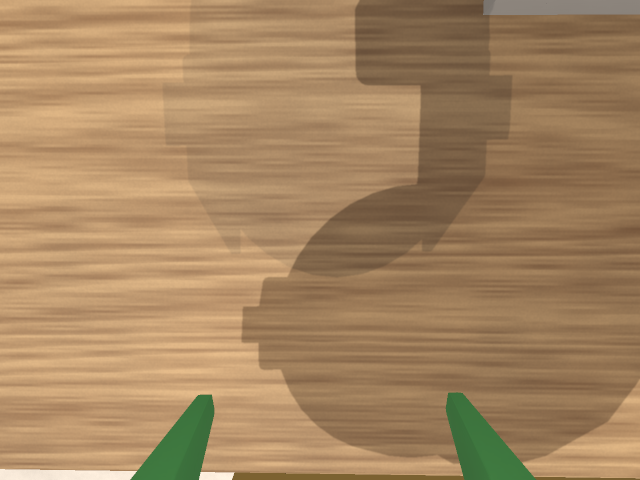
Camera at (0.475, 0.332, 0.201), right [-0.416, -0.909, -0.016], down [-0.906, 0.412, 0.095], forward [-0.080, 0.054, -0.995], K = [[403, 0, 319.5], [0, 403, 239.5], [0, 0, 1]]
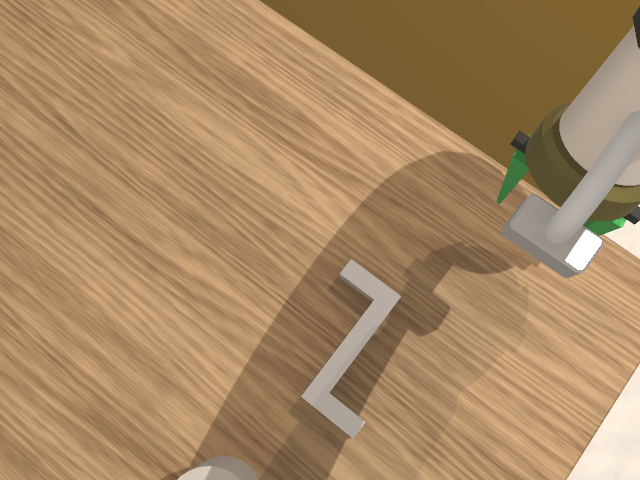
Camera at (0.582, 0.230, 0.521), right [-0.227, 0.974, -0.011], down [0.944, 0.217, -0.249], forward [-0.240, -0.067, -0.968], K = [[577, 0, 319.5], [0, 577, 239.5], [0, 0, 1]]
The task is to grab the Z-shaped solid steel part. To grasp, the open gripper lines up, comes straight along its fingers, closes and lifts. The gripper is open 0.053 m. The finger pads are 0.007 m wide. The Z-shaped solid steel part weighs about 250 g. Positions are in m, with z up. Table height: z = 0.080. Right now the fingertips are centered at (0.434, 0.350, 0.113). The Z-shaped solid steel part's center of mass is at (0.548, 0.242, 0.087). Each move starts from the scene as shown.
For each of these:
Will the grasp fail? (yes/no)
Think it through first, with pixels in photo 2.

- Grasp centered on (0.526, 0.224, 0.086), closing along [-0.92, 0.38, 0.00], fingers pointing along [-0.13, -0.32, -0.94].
Open fingertips: (315, 340) and (355, 283)
Their height above the table: 0.006 m
Way in: a finger hits the Z-shaped solid steel part at (362, 285).
Answer: yes

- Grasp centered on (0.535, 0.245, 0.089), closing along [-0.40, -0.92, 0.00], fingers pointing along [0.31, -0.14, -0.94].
Open fingertips: (330, 308) and (388, 351)
Their height above the table: 0.009 m
Way in: clear.
The fingers overlap it by 0.005 m from their tips.
Width at the pads: 0.013 m
Once gripped, the pads press on it head-on.
Weight: about 250 g
Center of mass: (351, 346)
The pads can hold that.
Answer: no
